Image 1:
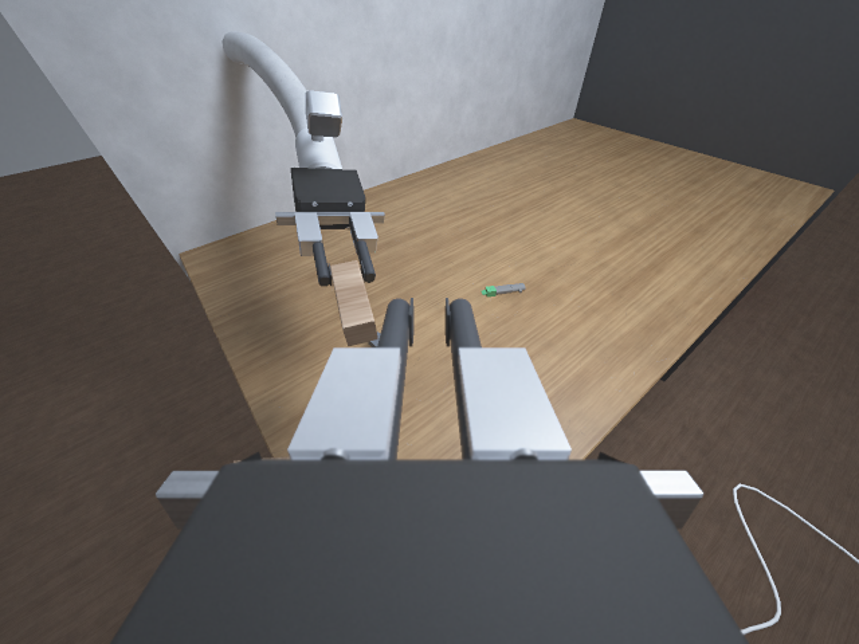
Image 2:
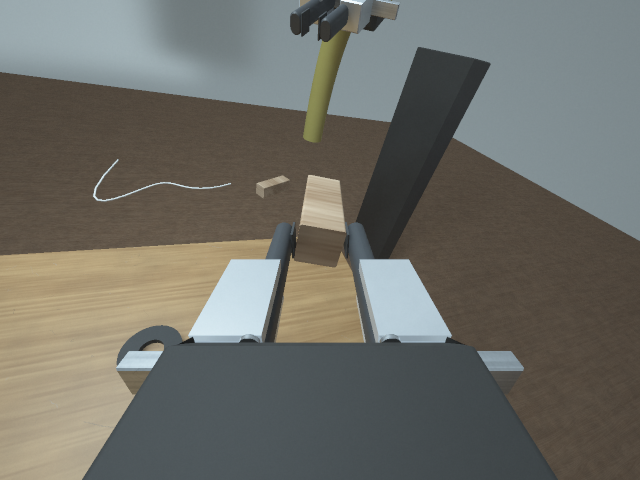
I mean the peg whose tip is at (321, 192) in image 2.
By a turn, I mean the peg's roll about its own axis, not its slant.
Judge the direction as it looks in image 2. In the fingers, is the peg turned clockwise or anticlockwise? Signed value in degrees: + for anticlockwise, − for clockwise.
-11

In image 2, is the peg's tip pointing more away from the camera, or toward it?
away

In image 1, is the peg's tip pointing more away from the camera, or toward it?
toward

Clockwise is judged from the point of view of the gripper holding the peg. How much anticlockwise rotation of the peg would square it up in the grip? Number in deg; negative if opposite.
11

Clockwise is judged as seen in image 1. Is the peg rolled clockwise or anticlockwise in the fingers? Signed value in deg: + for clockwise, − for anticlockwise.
-11

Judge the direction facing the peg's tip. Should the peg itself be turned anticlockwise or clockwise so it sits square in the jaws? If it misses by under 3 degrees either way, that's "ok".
clockwise
